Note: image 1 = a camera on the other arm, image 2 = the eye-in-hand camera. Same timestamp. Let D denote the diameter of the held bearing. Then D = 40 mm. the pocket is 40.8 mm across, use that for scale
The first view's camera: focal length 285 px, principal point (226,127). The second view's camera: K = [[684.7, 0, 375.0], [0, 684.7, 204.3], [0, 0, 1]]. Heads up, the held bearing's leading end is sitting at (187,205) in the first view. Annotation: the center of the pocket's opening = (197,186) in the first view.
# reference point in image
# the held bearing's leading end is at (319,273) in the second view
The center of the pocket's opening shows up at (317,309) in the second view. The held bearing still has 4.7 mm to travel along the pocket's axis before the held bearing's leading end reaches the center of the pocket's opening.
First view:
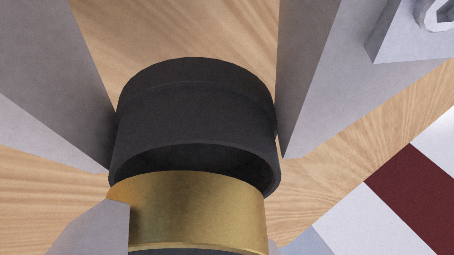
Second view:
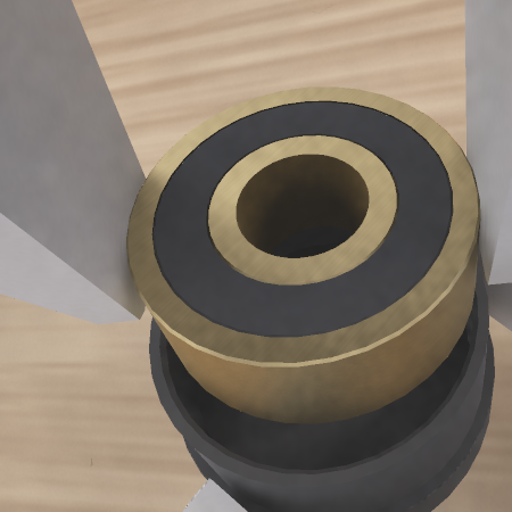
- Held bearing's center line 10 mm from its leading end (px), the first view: (184,245)
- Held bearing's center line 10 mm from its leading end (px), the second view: (308,226)
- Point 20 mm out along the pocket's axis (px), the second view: (289,221)
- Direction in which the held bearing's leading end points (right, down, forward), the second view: [0.07, 0.63, 0.77]
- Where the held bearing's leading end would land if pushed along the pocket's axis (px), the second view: (324,291)
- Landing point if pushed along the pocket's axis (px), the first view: (187,188)
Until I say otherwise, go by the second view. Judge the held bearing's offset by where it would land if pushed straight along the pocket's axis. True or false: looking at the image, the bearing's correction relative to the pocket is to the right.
False
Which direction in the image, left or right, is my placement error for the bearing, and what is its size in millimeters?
Right, 1.6 mm
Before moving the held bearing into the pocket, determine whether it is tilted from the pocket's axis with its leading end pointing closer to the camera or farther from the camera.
Closer
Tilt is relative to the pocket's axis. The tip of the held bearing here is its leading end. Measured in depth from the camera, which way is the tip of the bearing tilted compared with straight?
Toward the camera
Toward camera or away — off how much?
2.4 mm away from the camera.
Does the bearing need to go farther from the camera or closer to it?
Closer to the camera, by 2.4 mm.
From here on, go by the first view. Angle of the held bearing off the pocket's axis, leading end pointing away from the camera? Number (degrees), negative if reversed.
-0.9
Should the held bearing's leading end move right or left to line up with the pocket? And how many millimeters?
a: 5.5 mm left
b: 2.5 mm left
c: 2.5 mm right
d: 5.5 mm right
c
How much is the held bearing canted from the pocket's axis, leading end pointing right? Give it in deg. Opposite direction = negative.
1.9
